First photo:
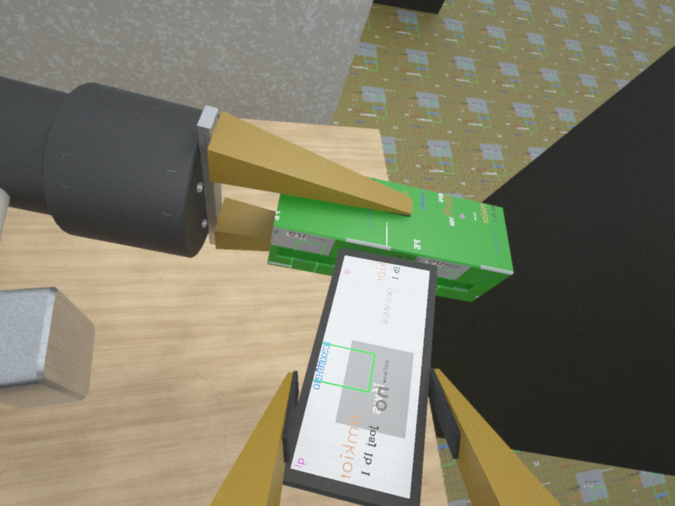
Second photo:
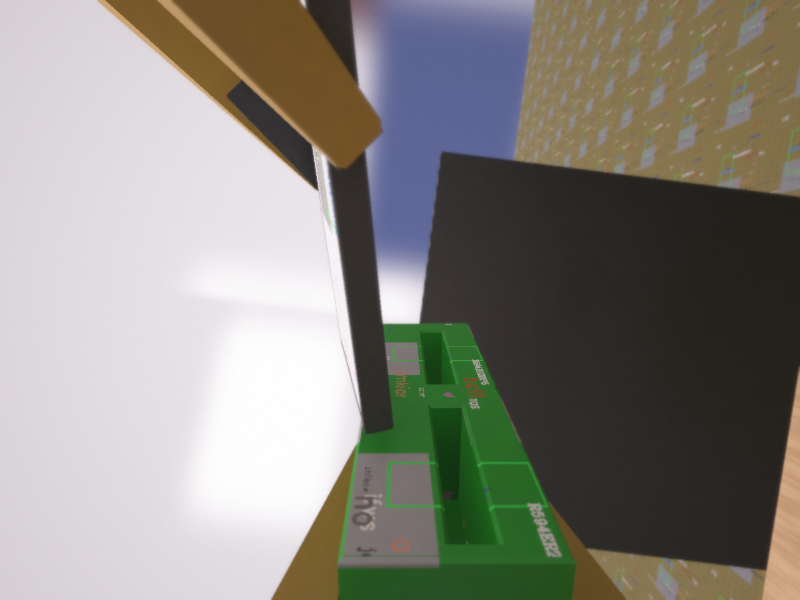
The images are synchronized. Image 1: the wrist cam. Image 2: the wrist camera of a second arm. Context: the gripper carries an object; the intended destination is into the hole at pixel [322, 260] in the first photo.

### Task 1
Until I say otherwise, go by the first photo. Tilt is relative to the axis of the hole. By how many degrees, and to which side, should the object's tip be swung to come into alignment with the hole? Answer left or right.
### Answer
8 degrees, left
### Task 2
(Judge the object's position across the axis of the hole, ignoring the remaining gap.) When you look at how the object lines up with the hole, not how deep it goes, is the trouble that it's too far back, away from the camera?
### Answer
No
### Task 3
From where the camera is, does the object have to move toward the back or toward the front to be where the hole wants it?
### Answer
back
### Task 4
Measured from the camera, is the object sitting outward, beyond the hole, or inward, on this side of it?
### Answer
Inward
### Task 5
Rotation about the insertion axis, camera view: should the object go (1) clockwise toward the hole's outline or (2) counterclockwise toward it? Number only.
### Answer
1
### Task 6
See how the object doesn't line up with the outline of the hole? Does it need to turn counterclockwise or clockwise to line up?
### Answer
clockwise
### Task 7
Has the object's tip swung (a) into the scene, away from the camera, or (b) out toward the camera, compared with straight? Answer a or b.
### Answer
a
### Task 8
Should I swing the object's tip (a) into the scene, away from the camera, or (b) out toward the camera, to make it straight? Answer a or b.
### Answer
b
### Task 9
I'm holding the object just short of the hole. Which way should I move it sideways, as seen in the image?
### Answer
Left.
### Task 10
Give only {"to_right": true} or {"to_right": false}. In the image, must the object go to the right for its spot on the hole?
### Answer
{"to_right": false}
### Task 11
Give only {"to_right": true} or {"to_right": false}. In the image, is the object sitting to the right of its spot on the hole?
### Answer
{"to_right": true}
